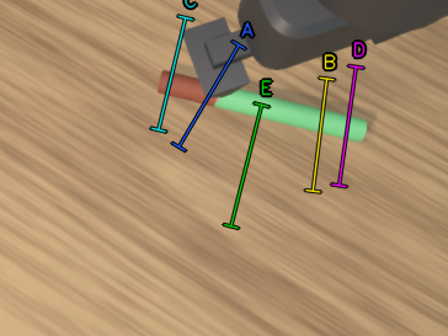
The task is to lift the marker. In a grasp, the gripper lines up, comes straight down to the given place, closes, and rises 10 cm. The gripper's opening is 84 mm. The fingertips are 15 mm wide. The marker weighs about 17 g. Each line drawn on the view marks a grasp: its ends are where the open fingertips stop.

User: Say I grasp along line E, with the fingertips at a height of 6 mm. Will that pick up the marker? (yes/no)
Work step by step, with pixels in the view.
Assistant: Open fingertips: [231, 226] and [261, 105]
Way in: a finger hits the marker at [273, 103].
Answer: no
